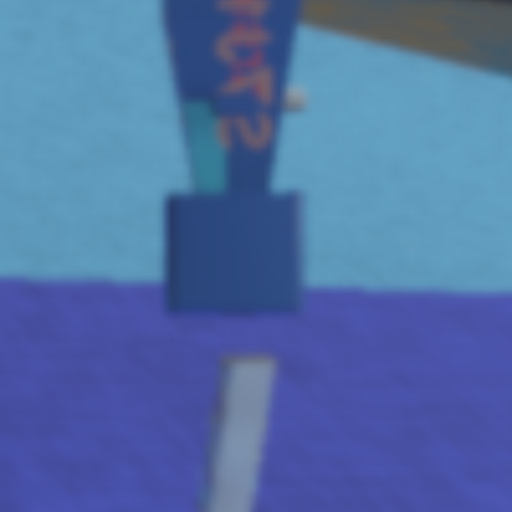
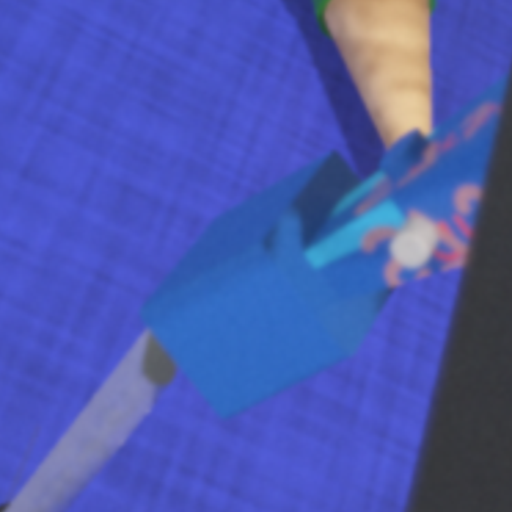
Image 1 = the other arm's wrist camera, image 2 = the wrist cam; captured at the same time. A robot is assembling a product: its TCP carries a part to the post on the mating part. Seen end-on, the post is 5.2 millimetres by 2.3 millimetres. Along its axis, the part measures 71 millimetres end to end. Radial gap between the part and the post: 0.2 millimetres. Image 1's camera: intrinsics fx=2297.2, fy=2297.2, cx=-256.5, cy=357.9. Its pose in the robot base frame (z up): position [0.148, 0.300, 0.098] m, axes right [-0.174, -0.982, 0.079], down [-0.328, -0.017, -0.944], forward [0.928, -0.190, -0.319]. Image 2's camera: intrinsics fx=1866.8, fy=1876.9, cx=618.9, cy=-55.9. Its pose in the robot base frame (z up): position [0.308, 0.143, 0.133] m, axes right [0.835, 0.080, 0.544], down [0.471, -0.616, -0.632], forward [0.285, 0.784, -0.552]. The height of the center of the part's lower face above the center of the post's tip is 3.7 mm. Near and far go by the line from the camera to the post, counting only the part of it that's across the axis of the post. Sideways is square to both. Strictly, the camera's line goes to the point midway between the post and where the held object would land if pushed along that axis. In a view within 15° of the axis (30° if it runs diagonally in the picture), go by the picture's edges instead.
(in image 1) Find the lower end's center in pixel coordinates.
(233, 313)

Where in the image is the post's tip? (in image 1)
(247, 360)

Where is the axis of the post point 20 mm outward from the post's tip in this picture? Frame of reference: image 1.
(282, 140)

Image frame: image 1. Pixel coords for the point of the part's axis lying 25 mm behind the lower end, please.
(230, 32)

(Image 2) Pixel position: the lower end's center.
(219, 316)

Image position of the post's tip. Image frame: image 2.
(163, 350)

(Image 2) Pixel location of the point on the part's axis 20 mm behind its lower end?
(460, 184)

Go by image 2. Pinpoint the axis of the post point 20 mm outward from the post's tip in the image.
(307, 169)

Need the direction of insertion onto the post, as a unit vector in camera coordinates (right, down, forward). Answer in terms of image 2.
[-0.54, 0.63, 0.55]

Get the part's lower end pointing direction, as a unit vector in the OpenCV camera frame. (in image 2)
[-0.79, 0.46, 0.40]

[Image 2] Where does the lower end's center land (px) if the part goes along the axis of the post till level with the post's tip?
(194, 346)

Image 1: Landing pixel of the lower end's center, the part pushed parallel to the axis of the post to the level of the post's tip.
(227, 353)

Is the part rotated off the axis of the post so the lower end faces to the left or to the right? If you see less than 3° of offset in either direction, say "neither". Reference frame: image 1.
Right

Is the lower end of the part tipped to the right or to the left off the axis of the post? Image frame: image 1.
Right

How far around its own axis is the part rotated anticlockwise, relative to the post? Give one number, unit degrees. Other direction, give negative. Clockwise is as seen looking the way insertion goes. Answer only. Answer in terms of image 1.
-22

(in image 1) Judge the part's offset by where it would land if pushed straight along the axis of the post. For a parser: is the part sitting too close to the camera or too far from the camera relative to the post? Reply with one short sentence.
It is too far from the camera.

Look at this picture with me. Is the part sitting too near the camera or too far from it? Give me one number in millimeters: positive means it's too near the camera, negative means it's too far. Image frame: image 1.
-1.1 mm

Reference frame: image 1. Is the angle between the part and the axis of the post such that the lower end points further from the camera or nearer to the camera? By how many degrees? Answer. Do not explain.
Nearer, 17°

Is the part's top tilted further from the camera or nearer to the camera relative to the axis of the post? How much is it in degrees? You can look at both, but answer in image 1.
Further, 17°
